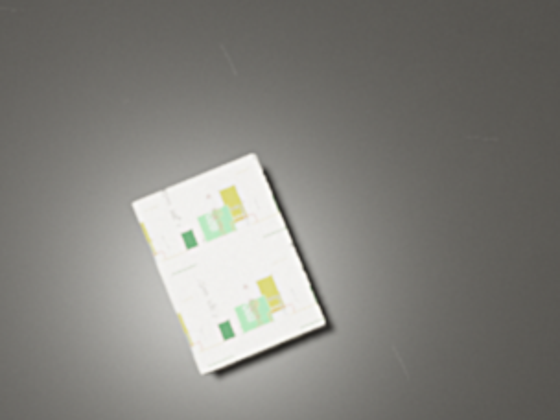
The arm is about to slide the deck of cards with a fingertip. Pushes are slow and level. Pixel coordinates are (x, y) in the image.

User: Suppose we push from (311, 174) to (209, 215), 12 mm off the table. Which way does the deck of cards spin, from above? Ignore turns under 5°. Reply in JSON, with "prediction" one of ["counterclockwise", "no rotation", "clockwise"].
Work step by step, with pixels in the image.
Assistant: In the image, it goes mostly left.
The center of mass is at (232, 266).
The push's line passes above the center of mass.
Pushing left, above the center of mass, turns it counterclockwise.
Answer: {"prediction": "counterclockwise"}
